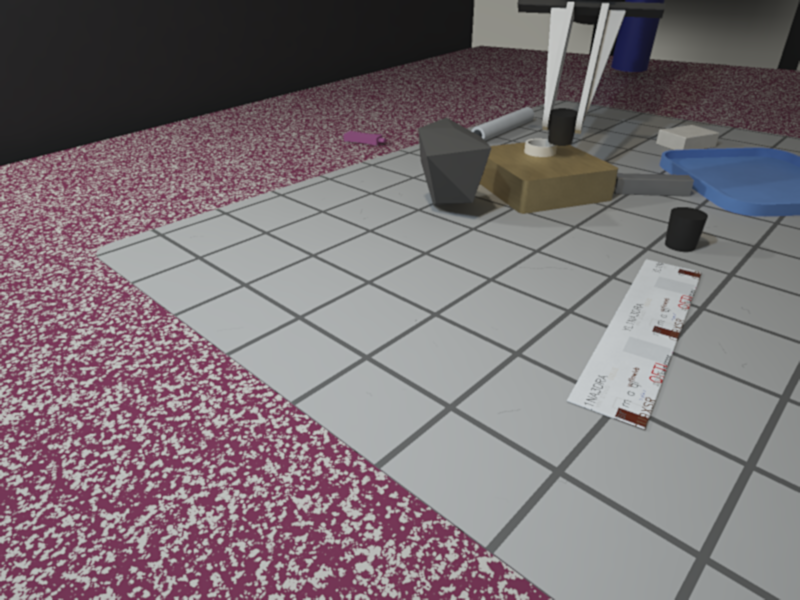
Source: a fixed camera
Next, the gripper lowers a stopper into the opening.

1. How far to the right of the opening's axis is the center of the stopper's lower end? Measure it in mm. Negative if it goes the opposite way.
16.1
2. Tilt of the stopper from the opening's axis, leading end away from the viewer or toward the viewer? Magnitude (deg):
Away, 5°
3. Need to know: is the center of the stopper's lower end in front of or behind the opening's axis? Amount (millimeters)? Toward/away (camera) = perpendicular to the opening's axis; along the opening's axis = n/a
Hard to tell from this view: somewhere between 13.0 mm in front and 1.0 mm behind. A closer look or another angle would help.
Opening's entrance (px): (541, 142)
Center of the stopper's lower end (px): (560, 141)
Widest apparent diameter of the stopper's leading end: 24 px
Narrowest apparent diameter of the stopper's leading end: 8 px
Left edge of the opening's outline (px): (528, 142)
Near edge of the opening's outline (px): (540, 146)
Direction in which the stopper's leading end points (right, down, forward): [0.02, 0.81, 0.59]
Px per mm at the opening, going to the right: 1.1
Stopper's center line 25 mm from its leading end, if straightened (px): (564, 112)
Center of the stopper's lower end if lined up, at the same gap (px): (542, 137)
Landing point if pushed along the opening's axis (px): (559, 147)
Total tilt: 5°
